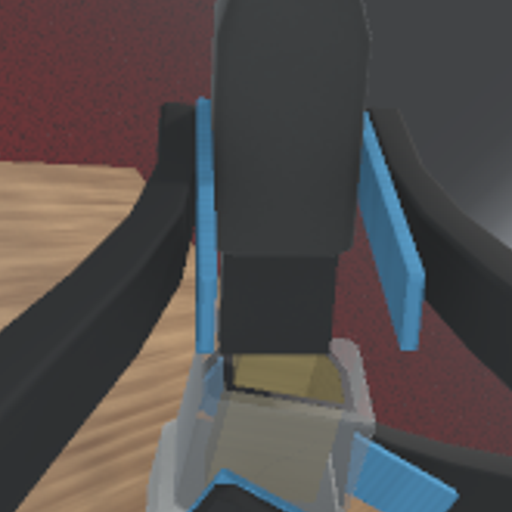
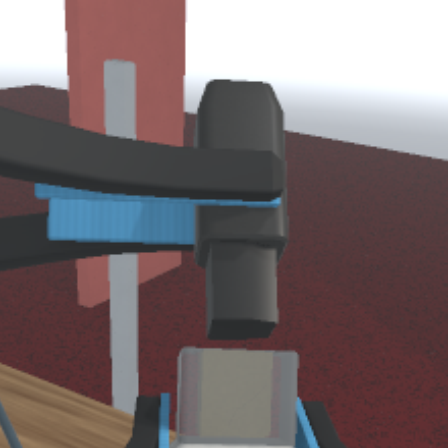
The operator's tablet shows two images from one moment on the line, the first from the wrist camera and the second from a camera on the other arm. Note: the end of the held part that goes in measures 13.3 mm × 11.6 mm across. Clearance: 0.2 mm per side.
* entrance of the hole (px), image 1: (286,367)
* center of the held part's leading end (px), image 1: (271,329)
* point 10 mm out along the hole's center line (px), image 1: (307,297)
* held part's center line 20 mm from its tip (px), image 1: (280,183)
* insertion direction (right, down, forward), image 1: [-0.27, 0.92, 0.27]
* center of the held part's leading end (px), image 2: (241,330)
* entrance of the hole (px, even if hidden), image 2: (235,352)
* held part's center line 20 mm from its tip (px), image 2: (239,227)
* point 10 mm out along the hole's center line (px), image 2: (237,295)
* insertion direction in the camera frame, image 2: [-0.03, 1.00, -0.03]
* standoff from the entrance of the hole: 4 mm
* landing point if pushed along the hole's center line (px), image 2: (241,353)
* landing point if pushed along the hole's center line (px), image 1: (263,357)

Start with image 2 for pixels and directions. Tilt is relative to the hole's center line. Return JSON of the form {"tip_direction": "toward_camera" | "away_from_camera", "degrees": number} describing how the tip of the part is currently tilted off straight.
{"tip_direction": "toward_camera", "degrees": 11}

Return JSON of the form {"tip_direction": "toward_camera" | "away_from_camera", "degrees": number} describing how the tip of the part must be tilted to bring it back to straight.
{"tip_direction": "away_from_camera", "degrees": 11}

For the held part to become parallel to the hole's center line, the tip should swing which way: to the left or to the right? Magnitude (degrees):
3° left

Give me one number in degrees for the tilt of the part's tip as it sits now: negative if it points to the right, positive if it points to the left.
-3°

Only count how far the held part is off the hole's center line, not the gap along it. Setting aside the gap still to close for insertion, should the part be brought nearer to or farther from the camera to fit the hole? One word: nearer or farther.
nearer

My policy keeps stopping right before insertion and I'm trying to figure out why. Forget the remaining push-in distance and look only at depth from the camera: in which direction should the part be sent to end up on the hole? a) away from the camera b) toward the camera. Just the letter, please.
b
